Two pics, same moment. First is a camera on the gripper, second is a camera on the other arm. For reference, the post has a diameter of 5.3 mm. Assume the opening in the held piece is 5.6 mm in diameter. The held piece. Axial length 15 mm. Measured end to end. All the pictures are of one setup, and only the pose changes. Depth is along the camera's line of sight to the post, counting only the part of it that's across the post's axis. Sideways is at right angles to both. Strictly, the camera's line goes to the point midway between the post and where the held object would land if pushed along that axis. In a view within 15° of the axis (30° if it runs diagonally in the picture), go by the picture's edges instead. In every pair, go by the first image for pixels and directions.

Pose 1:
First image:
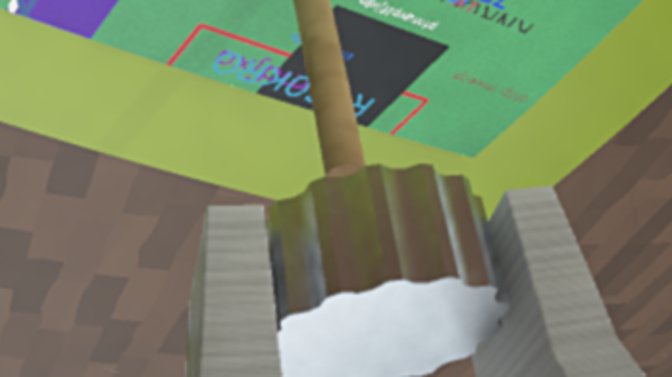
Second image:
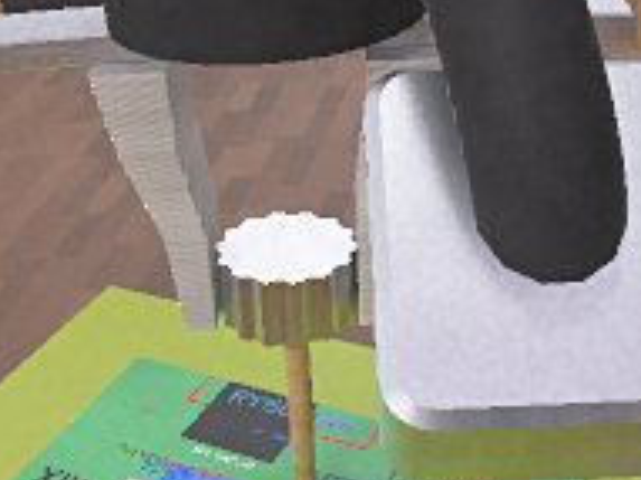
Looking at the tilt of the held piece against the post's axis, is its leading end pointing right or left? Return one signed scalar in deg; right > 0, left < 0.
0
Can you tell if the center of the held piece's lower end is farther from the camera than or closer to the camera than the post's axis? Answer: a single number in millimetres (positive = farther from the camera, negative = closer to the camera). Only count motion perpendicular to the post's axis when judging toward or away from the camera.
-1.6
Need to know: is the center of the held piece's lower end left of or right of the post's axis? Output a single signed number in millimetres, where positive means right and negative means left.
1.2

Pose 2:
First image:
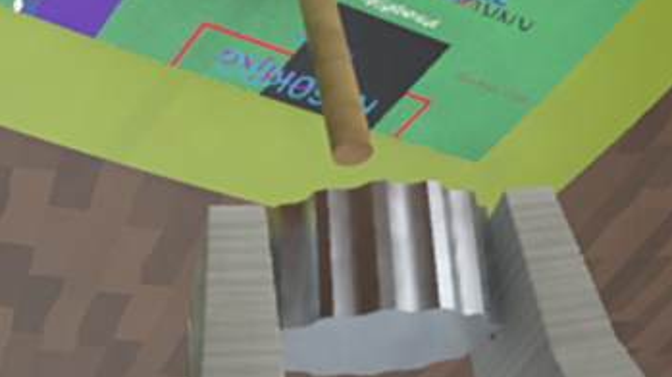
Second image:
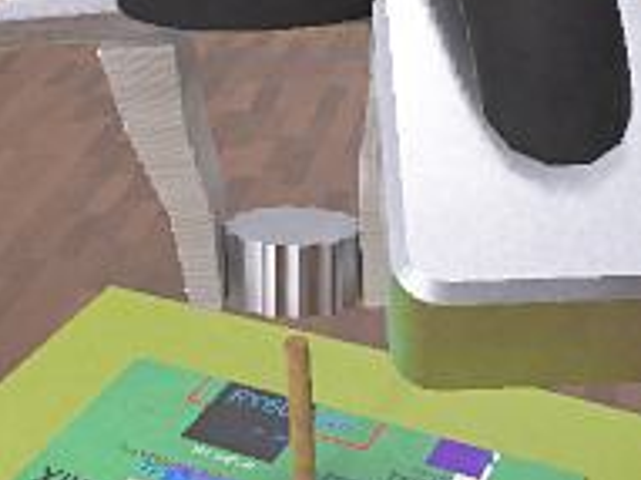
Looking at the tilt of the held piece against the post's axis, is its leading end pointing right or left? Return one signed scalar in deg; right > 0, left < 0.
7
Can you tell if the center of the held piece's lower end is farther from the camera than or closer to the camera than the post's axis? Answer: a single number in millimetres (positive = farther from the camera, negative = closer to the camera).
-0.1
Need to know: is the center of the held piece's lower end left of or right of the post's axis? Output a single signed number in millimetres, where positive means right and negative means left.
0.0
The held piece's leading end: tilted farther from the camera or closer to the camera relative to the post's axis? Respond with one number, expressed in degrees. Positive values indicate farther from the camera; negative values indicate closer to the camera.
-11

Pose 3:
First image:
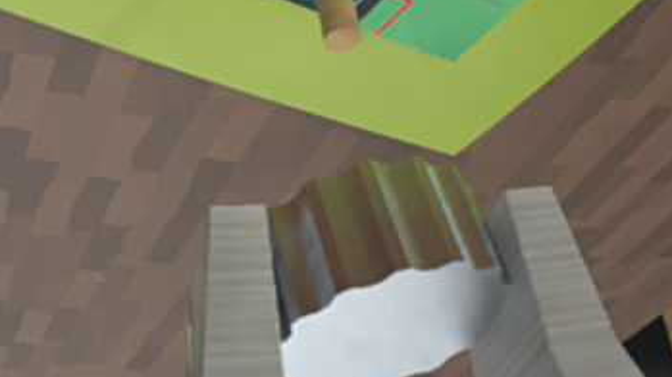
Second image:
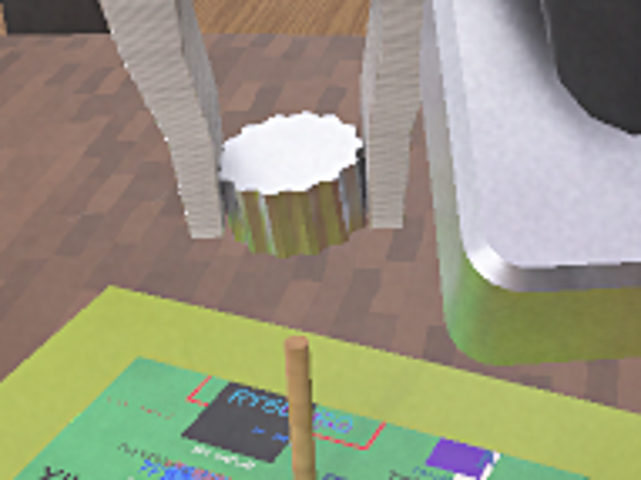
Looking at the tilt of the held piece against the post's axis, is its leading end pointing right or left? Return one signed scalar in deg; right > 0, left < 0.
-8
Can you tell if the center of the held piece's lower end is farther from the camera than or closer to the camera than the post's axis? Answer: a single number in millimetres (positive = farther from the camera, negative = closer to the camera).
-0.9
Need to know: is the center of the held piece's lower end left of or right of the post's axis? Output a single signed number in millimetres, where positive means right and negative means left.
-2.4
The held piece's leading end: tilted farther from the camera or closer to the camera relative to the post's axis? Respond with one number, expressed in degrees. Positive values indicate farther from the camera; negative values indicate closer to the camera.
4

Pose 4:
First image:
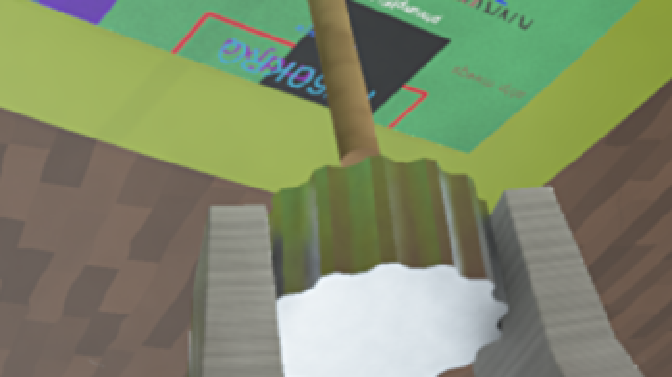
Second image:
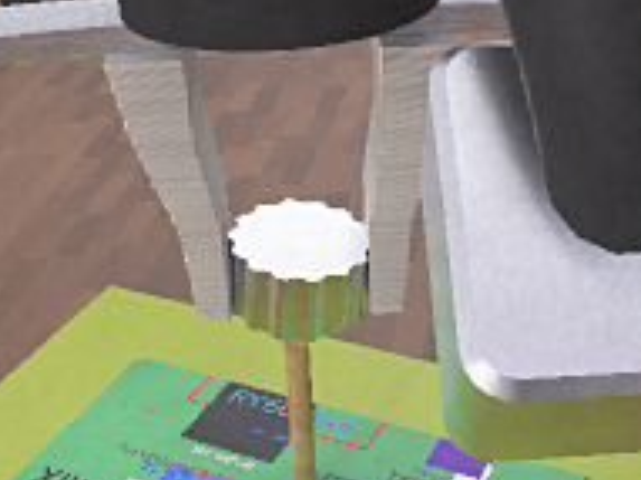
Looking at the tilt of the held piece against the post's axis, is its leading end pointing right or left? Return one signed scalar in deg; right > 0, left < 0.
4
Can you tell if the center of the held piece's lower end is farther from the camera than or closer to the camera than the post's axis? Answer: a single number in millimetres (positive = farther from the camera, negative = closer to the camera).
-1.5
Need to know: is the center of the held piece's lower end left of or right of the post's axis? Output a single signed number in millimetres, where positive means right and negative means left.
-0.5
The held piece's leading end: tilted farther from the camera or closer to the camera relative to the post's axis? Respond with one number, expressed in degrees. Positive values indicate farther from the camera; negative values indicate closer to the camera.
6

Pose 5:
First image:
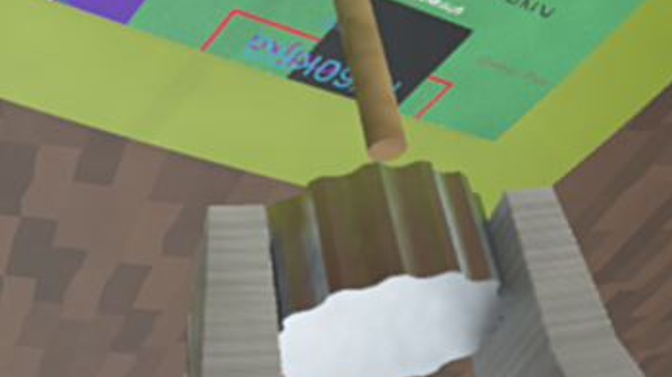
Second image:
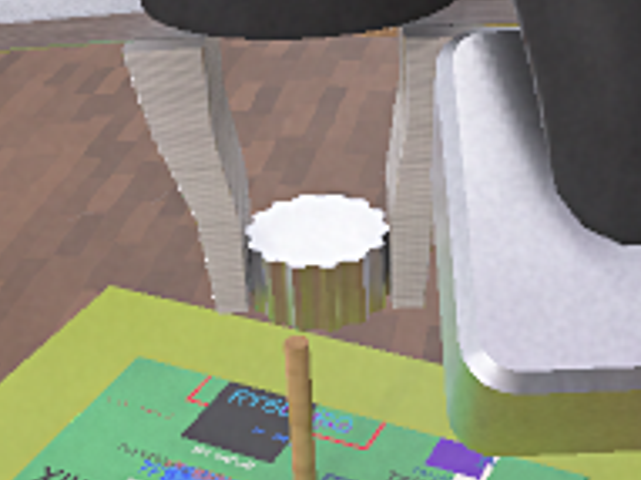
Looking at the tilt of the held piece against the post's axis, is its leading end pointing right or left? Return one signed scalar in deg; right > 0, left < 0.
-1
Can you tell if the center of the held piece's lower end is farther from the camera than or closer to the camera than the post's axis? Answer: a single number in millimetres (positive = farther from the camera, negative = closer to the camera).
-4.1
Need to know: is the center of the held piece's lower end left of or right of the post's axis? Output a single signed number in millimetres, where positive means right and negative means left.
-4.8
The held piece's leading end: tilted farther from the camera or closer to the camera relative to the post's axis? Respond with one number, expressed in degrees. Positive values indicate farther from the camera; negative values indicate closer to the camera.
1

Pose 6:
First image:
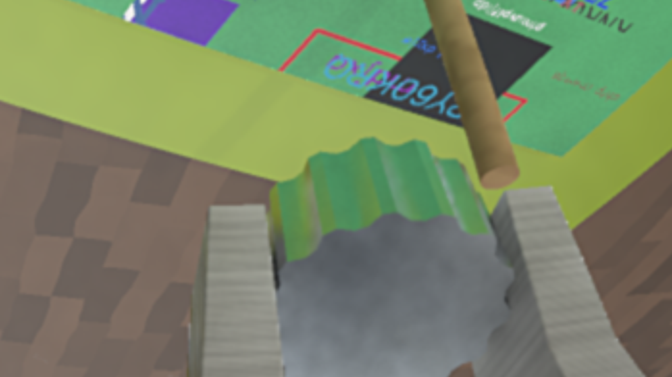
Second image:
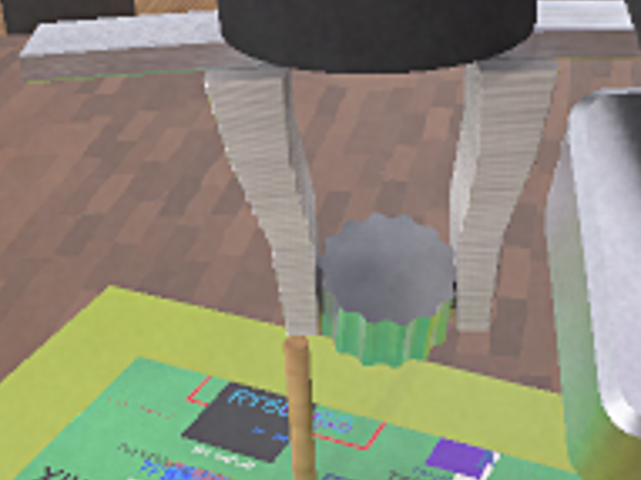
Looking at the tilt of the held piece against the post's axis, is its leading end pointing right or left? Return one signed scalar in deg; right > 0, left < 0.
-4
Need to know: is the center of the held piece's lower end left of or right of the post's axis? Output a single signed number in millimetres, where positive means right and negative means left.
-17.3
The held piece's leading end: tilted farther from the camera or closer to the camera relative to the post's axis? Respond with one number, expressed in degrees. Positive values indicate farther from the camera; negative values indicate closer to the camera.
21
